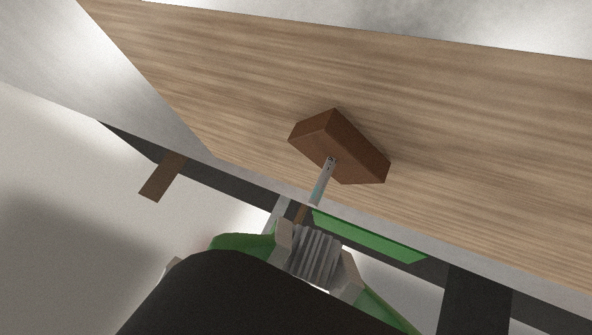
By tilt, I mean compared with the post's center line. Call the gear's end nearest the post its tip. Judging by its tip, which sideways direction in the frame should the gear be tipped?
Right
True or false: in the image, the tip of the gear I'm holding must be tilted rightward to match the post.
True
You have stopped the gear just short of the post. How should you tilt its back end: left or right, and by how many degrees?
Left, 3°
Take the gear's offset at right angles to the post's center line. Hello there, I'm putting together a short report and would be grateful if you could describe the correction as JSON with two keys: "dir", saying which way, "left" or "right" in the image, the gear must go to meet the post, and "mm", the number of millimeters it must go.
{"dir": "left", "mm": 9}
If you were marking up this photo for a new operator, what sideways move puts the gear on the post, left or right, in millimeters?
Left, 9 mm
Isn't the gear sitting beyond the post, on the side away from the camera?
No
